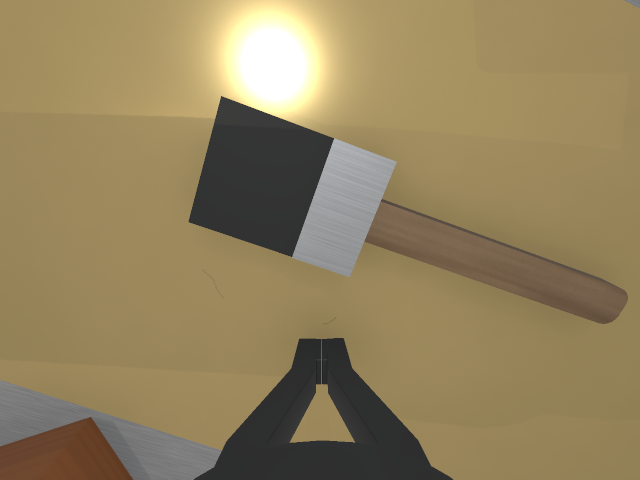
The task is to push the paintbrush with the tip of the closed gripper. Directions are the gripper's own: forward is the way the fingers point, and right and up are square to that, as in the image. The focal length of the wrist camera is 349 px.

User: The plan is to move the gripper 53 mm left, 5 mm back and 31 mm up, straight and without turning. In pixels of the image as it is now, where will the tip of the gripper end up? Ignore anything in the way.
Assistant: [200, 295]

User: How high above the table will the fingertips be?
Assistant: 12 mm

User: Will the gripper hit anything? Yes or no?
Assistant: No

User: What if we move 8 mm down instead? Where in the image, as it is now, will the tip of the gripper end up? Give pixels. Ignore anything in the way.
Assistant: [321, 365]
